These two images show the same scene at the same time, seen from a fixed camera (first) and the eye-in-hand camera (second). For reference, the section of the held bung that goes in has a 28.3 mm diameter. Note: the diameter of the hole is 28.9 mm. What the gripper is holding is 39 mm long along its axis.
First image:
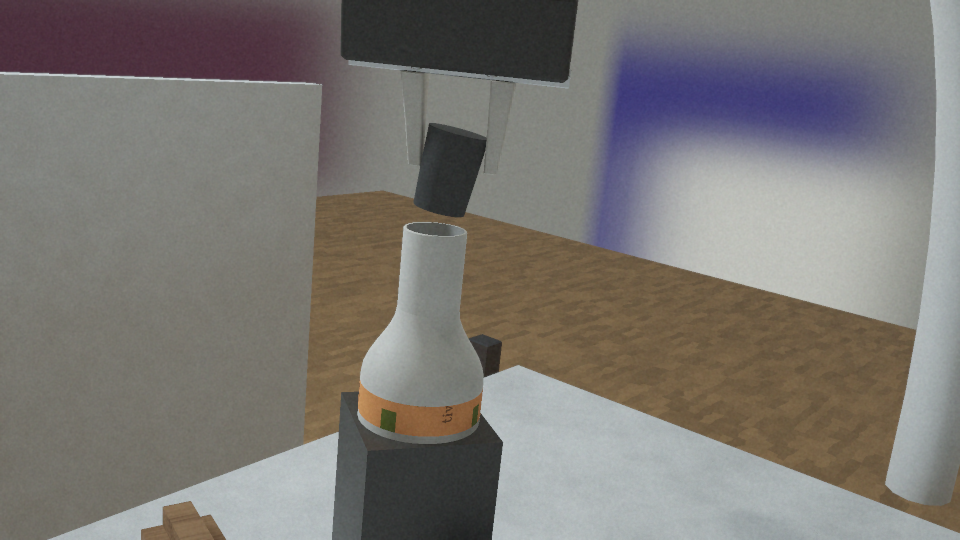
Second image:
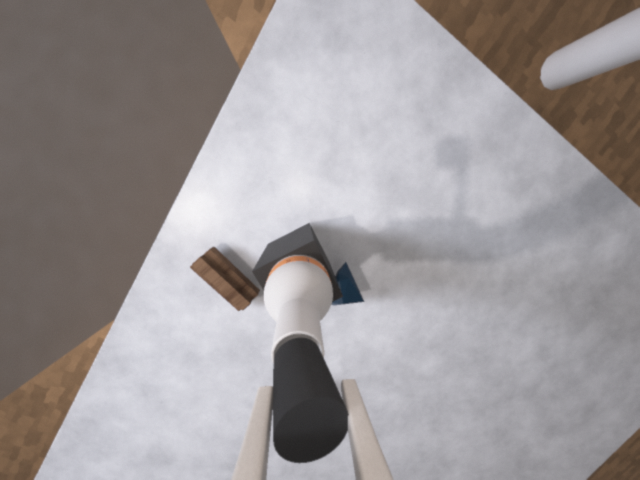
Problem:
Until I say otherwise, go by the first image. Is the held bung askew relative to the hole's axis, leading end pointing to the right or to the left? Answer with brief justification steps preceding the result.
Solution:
Leading end at (438, 208)
30 mm back along its center line: (454, 150)
If it were straight, that would be at (444, 148)
The difference has a component of 9.9 px to the right
At about 2.06 px/mm, that's 9.9 / 2.06 = 4.8 mm
Its rear end leans asin(4.8 / 30) = 9° that way, so its leading end points to the left
Answer: Left
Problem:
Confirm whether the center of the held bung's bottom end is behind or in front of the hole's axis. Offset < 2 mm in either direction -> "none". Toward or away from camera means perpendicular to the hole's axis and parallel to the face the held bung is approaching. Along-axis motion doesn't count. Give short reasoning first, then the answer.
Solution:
The first image: leading end at (438, 208), hole at (435, 229)
The second image: leading end at (297, 358), hole at (298, 355)
Let g be the gap along the axis, d the offset away from the first image's camera, and s the offset to the right in the first image
s ≈ 0.7 mm
In the first image it looks 10.0 mm out along the axis: 0.98 g + 0.22 d = 10.0
In the second image it looks 1.9 mm out along the axis: 0.64 g - 0.75 d - 0.14 s = 1.9
Solving: g = 9.1 mm, d = 5.1 mm
Answer: Behind
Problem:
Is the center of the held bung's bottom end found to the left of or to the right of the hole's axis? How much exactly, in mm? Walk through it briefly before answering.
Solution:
Leading end at (438, 208), hole at (435, 229)
Gap along the axis ≈ 9.2 mm
Pushed straight in, it lands at (437, 226)
Its miss has a component of 1.5 px to the right
Scale that way ≈ 2.02 px/mm
Offset = 1.5 / 2.02 = 0.7 mm
Answer: Right, 0.7 mm
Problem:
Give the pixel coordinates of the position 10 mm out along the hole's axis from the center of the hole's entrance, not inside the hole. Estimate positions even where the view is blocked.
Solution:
(437, 209)
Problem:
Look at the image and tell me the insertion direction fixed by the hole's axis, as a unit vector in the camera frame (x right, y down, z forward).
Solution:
[-0.10, 0.96, 0.26]
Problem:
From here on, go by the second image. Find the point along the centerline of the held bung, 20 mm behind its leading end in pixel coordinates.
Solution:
(304, 389)
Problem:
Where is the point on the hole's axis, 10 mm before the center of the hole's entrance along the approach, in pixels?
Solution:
(297, 368)
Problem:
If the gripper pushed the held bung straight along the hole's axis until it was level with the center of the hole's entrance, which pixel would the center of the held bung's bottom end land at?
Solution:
(297, 347)
